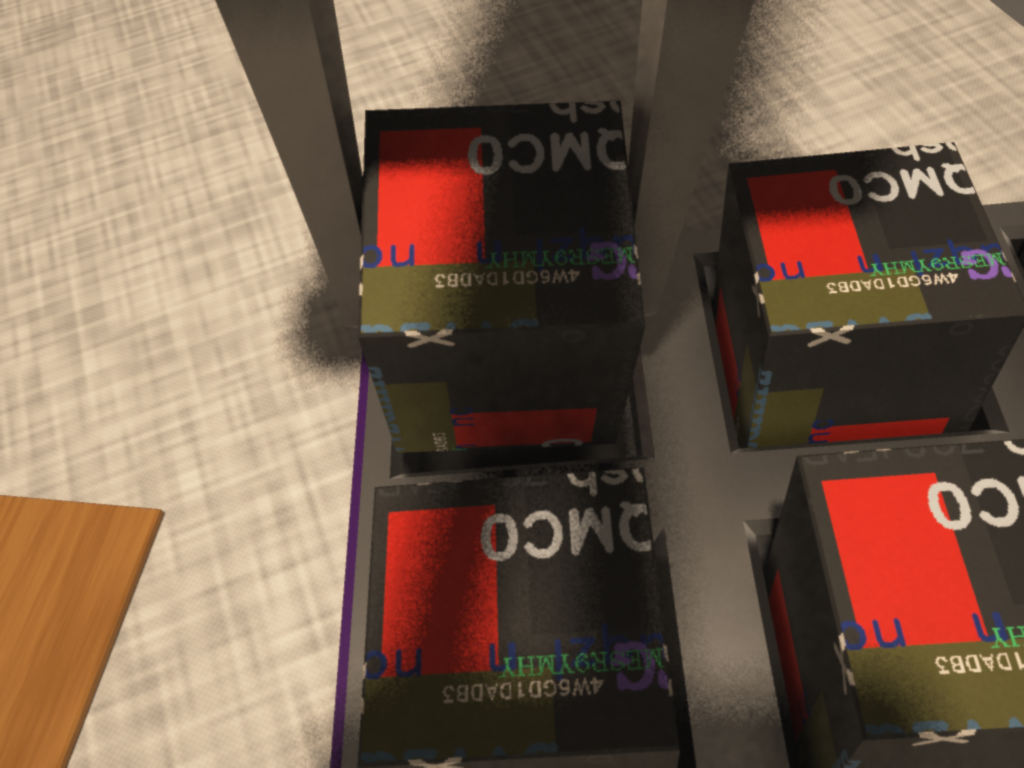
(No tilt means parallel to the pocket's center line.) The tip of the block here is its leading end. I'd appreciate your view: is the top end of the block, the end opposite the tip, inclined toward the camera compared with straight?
Yes
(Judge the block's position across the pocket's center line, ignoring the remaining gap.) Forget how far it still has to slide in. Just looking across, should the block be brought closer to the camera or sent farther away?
farther away
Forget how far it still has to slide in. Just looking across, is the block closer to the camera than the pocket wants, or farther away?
closer
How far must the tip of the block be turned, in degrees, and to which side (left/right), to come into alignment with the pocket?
4 degrees, right
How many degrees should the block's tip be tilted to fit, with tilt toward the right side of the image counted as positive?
4°
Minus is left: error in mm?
-2.4 mm
